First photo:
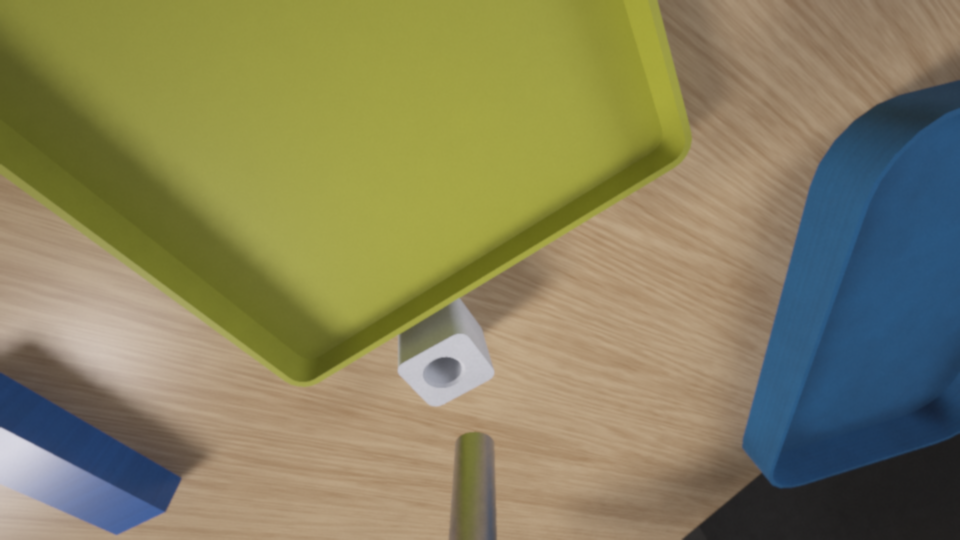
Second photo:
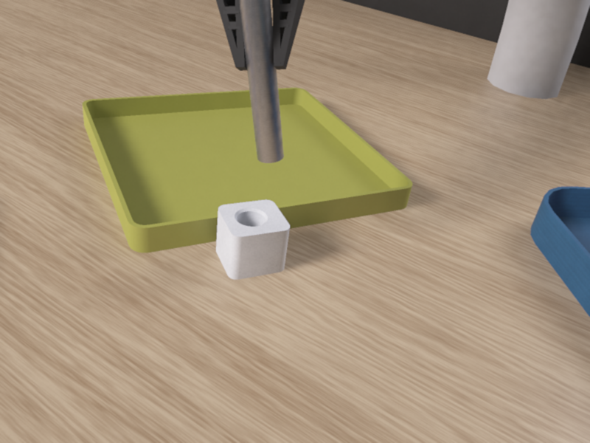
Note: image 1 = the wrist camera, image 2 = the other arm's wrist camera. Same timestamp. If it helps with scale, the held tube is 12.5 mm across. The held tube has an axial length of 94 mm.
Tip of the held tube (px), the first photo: (474, 444)
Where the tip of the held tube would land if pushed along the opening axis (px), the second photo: (264, 217)
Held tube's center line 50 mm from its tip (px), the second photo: (259, 50)
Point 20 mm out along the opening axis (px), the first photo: (450, 414)
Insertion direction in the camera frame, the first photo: [-0.18, -0.50, 0.85]
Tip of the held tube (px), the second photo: (270, 157)
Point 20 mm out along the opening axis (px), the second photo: (254, 182)
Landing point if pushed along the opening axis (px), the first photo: (460, 368)
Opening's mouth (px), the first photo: (444, 372)
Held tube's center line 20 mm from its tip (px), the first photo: (473, 509)
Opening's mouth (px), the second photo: (251, 217)
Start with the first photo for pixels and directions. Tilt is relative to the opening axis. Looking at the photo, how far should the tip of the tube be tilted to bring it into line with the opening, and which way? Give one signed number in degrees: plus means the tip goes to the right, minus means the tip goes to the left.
-11°
